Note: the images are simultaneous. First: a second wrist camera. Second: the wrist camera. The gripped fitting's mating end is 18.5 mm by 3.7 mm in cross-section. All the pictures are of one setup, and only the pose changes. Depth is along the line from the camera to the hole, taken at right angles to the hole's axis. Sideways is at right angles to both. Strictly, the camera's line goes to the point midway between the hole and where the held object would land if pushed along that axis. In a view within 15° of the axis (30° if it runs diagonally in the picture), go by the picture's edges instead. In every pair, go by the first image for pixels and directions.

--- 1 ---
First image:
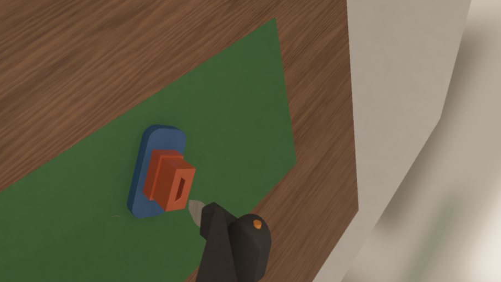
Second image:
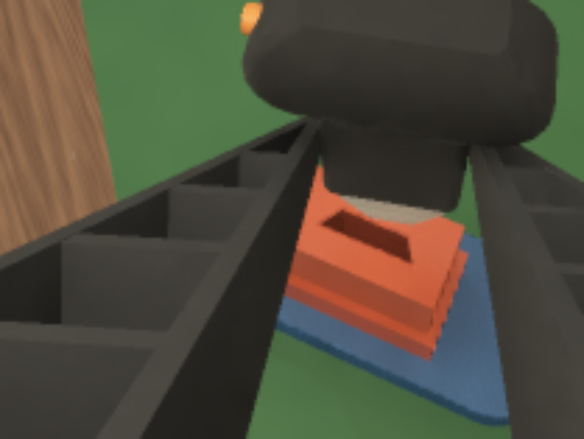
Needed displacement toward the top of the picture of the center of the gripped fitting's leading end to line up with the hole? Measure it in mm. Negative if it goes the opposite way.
3.5

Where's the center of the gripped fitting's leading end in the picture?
(189, 204)

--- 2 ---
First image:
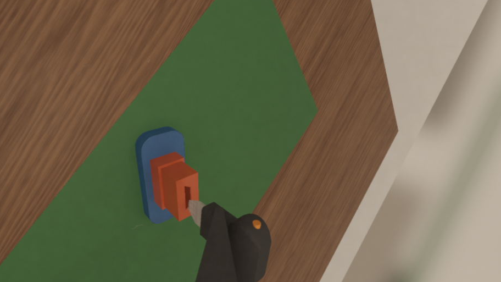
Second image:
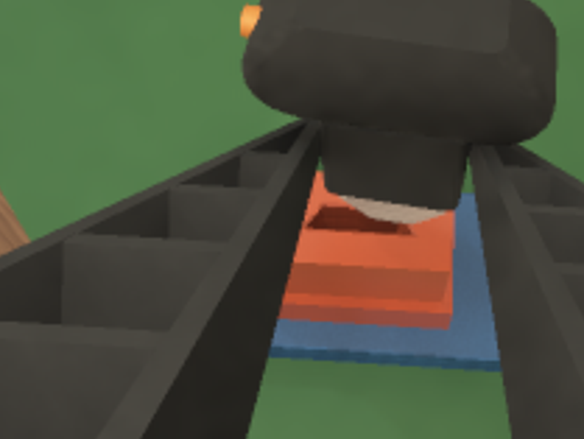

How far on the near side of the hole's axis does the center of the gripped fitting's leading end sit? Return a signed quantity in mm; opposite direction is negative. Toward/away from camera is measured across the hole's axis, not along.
-5.2

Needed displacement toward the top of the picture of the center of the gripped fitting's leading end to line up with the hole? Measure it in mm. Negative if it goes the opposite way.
2.9

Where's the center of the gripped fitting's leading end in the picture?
(189, 204)
